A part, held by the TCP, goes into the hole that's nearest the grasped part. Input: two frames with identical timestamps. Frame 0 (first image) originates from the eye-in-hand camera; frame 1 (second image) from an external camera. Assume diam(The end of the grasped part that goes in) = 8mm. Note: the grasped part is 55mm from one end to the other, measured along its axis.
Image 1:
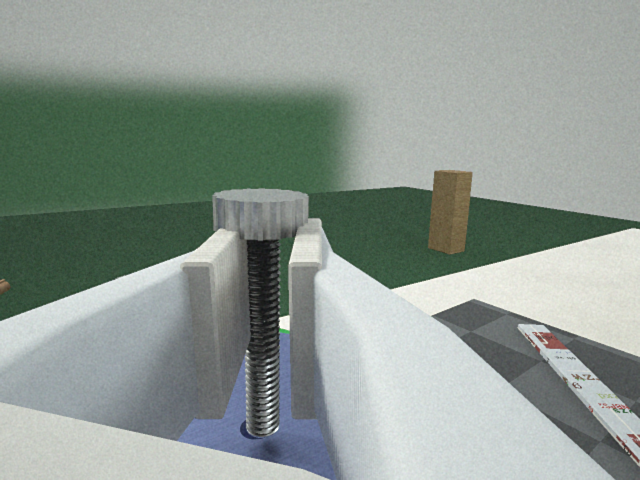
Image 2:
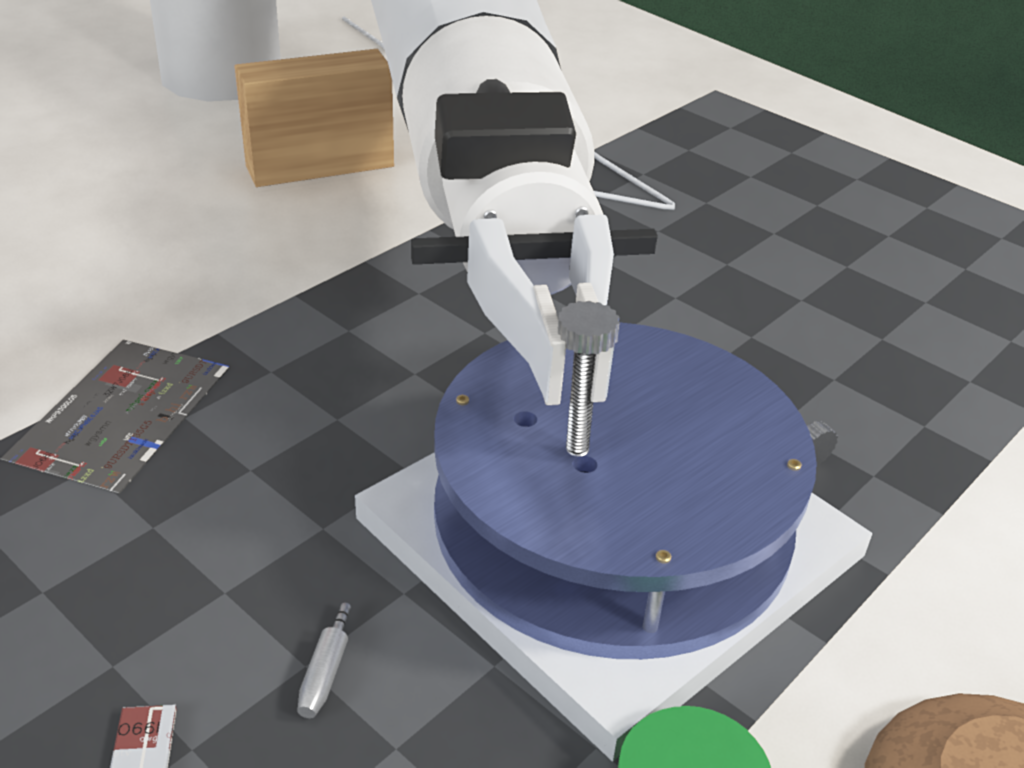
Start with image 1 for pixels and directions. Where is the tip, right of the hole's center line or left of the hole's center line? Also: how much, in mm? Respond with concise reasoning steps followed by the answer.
Tip at (262, 427), hole at (257, 427)
Gap along the axis ≈ 3.4 mm
Pushed straight in, it lands at (263, 439)
Its miss has a component of 5.7 px right
Scale that way ≈ 4.17 px/mm
Offset = 5.7 / 4.17 = 1.4 mm
=> right, 1.4 mm
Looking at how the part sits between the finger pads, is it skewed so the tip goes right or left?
left
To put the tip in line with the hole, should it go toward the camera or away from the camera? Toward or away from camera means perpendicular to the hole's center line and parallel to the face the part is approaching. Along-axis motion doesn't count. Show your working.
Image 1: tip at (262, 427), hole at (257, 427)
Image 2: tip at (577, 449), hole at (585, 464)
Let g be the gap along the axis, d the offset away from image 1's camera, and s the offset to the right in image 1
s ≈ 1.4 mm
In image 1 it looks -0.1 mm out along the axis: 0.78 g + 0.63 d = -0.1
In image 2 it looks 4.8 mm out along the axis: 0.74 g - 0.6 d - 0.3 s = 4.8
Solving: g = 3.5 mm, d = -4.4 mm
=> away
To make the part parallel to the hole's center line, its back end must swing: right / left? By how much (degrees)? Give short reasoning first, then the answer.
Tip at (262, 427)
50 mm back along its center line: (261, 219)
If it were straight, that would be at (257, 219)
The difference has a component of 4.1 px right
At about 4.91 px/mm, that's 4.1 / 4.91 = 0.8 mm
Its back end leans asin(0.8 / 50) = 1° that way, so its tip points left
=> left, 1°
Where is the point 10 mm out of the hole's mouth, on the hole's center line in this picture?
(256, 392)
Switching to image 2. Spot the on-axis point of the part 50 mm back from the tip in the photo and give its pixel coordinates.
(587, 331)
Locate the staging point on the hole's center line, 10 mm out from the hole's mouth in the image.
(587, 442)
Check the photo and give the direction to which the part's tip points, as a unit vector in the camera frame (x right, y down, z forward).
[-0.03, 0.78, 0.63]
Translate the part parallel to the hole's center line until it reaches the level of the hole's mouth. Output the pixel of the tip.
(576, 456)
